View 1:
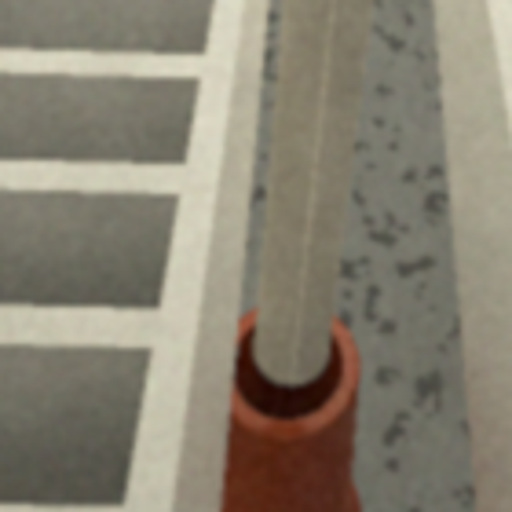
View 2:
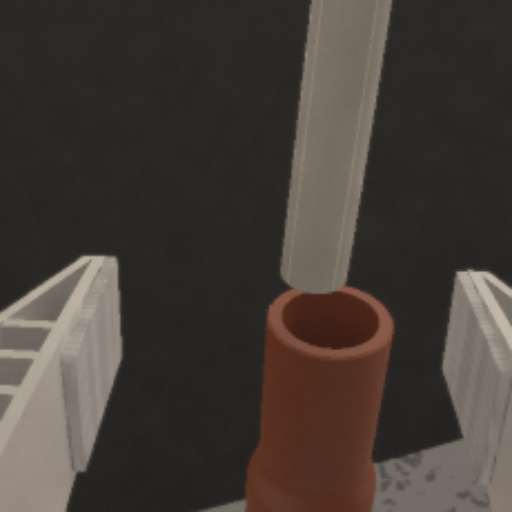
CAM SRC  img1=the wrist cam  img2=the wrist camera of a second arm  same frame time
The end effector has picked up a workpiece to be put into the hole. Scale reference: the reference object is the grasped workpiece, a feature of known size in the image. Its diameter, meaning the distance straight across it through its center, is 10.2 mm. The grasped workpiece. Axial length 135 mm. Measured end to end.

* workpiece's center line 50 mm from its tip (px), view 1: [321, 68]
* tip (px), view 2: [313, 273]
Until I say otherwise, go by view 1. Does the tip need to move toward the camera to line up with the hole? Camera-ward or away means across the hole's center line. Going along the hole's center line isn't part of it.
no
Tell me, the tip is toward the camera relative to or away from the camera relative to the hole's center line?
toward
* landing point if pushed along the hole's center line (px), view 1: [289, 398]
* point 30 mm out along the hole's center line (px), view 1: [292, 217]
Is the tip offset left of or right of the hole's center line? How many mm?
0 mm
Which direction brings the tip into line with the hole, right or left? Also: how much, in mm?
0 mm
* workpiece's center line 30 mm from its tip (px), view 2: [338, 94]
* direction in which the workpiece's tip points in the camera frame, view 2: [-0.10, 0.79, 0.60]
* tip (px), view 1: [291, 348]
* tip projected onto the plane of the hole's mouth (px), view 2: [308, 329]
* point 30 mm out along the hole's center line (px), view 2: [349, 152]
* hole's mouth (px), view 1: [288, 363]
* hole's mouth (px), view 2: [330, 318]
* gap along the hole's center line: 11 mm
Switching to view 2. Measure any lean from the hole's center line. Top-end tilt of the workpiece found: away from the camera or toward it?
The top end is tilted 2° toward the camera.
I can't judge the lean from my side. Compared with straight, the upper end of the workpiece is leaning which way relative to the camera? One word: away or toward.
toward
